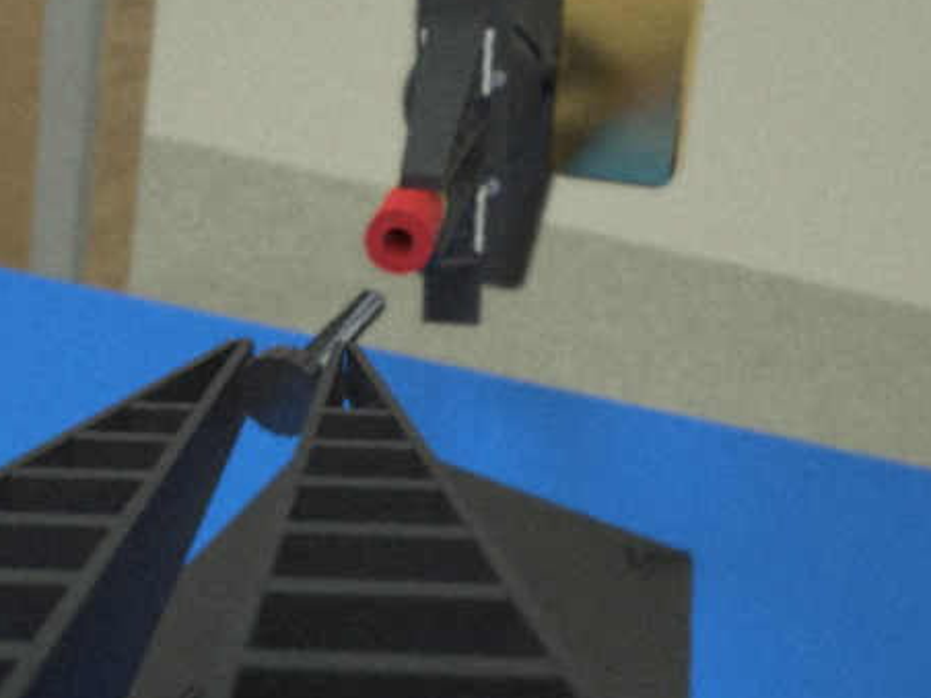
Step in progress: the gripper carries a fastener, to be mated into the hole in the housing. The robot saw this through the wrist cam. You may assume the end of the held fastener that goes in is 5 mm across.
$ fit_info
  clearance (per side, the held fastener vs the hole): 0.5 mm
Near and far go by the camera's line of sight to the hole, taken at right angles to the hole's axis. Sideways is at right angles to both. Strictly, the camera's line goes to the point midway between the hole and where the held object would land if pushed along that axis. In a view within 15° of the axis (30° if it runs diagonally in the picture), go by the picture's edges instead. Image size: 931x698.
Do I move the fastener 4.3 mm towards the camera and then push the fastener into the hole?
Not yet. Tilt the fastener's rear end 9.1° right and 4.4° towards the camera, pivoting on its leading end. Then make that move, and slide it straight in.
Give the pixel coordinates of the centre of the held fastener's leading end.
(372, 302)
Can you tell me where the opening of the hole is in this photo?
(398, 242)
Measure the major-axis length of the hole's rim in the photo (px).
32 px
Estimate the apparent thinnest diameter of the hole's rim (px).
30 px
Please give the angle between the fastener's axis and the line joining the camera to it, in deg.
29.9°
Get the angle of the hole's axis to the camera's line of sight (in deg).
19.7°
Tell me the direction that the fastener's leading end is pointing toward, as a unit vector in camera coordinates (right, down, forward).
[0.29, -0.34, 0.89]
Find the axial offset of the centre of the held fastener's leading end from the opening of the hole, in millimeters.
20.1 mm
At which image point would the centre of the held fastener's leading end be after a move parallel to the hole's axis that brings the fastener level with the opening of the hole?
(391, 262)
